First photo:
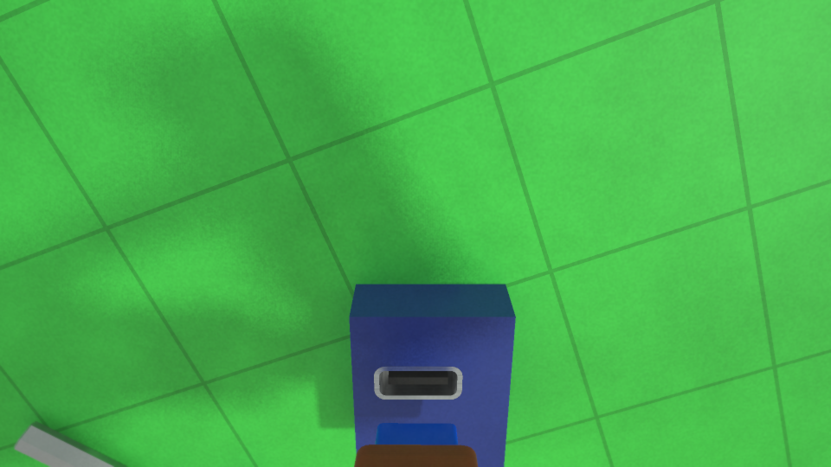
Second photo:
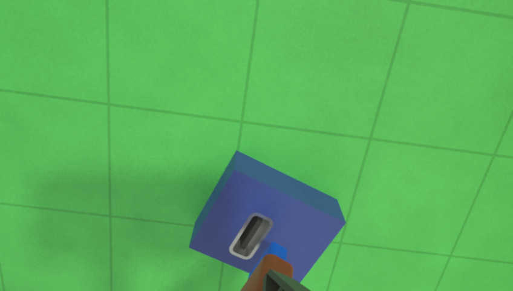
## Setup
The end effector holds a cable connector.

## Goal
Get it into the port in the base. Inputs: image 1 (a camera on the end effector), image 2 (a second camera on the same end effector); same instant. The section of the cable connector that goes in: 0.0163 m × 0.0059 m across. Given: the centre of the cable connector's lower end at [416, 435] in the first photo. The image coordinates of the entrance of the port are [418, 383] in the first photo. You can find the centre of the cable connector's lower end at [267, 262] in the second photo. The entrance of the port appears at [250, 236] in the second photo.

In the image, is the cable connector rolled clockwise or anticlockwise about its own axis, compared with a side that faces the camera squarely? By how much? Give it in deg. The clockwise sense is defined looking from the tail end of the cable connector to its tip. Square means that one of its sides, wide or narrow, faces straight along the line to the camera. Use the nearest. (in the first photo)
Anticlockwise, 1°
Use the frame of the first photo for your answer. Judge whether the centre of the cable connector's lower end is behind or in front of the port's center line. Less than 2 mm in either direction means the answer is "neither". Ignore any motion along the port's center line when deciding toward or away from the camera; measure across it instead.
Behind
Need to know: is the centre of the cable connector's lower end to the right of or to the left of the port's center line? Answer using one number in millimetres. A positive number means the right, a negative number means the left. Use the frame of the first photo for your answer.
-0.4
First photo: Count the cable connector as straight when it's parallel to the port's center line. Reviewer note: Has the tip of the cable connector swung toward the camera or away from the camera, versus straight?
The tip has swung 10° away from the camera.
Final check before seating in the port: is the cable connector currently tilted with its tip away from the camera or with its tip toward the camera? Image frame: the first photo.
It is tilted with its tip 10° away from the camera.
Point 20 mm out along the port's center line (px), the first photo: [418, 451]
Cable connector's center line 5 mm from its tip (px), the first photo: [416, 449]
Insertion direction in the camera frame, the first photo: [0.00, -0.39, 0.92]
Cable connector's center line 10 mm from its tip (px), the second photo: [263, 284]
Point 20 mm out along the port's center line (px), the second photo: [250, 280]
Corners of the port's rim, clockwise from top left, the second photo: [254, 214], [271, 222], [247, 257], [230, 250]
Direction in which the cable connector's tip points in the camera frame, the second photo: [0.17, -0.31, 0.93]
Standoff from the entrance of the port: 8.9 mm
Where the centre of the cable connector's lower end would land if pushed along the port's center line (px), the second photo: [267, 244]
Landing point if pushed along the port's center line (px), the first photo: [416, 406]
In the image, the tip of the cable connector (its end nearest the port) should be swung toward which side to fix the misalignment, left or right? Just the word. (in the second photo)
left
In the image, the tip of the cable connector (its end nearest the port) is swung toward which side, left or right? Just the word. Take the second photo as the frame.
right
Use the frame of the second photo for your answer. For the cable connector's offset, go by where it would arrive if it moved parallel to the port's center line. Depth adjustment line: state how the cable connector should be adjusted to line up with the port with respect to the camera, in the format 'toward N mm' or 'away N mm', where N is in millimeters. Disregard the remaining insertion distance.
toward 3.4 mm
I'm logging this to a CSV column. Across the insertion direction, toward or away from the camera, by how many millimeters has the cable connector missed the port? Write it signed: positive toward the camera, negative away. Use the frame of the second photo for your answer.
-3.4
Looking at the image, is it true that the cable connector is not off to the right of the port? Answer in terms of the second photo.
No
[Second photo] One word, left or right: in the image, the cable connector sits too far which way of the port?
right
